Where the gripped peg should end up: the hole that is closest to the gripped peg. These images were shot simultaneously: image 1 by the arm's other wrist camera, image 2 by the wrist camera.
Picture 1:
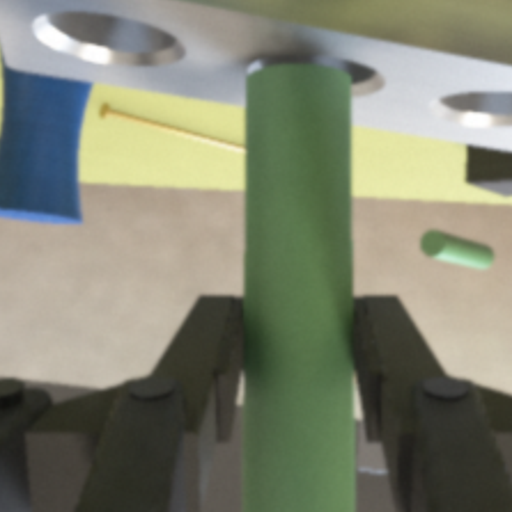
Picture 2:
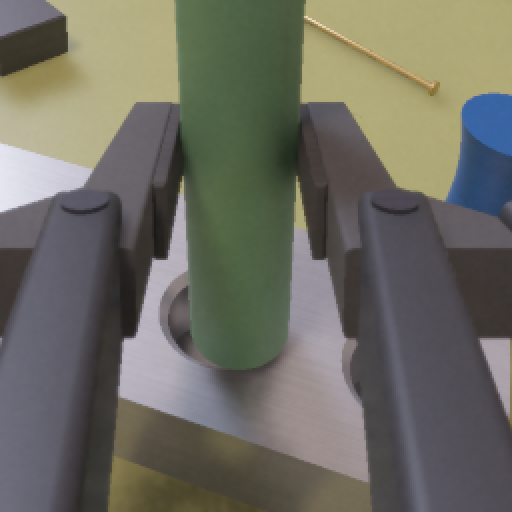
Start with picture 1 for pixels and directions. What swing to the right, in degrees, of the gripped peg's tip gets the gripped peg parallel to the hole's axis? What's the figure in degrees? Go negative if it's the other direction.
5.0

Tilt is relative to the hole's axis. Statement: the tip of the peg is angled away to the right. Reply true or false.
false

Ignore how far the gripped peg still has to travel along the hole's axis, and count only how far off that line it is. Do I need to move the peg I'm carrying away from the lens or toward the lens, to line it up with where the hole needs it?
I need to move it away from the lens.

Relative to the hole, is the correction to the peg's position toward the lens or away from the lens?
Away from the lens
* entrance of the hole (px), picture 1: (316, 78)
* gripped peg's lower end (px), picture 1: (298, 80)
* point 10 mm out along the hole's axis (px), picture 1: (311, 139)
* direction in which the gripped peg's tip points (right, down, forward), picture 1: [0.00, -0.99, 0.11]
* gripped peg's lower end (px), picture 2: (240, 326)
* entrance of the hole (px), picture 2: (222, 312)
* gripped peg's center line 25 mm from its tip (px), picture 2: (240, 217)
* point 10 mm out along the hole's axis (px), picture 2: (227, 273)
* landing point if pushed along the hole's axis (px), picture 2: (239, 333)
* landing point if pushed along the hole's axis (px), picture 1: (299, 69)
